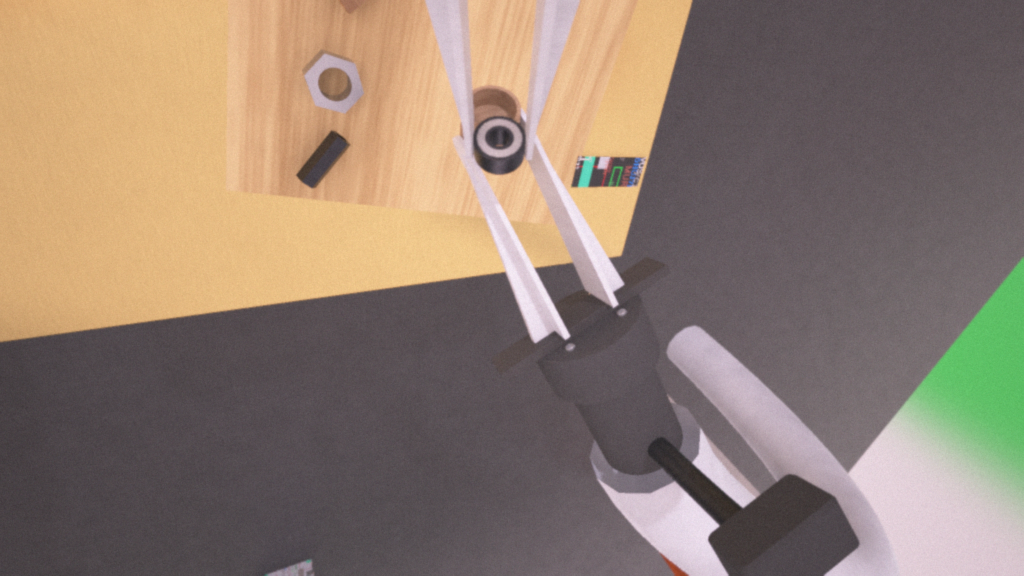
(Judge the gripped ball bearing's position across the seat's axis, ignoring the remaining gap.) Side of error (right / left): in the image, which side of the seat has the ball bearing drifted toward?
Right

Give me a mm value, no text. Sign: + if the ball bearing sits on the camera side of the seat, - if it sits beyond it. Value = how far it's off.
25

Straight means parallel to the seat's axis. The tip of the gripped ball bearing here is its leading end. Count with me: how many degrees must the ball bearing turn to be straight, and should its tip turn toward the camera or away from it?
3 degrees, toward the camera.
